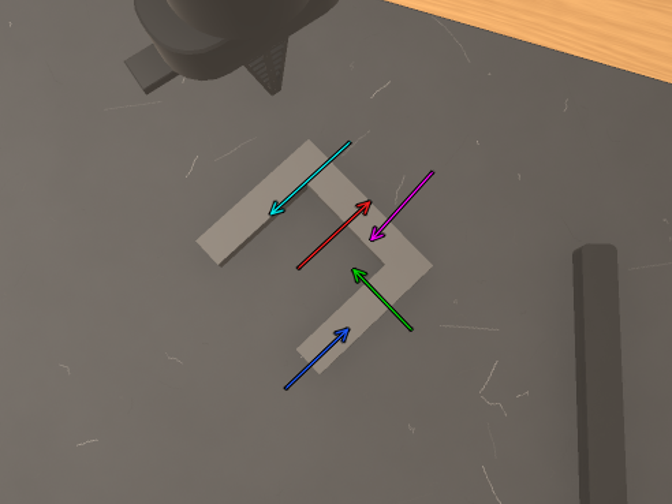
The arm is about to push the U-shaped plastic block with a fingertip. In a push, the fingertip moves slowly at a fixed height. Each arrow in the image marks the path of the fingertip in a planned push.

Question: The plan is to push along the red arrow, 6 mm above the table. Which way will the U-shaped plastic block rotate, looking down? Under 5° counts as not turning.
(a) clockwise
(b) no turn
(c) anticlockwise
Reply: b
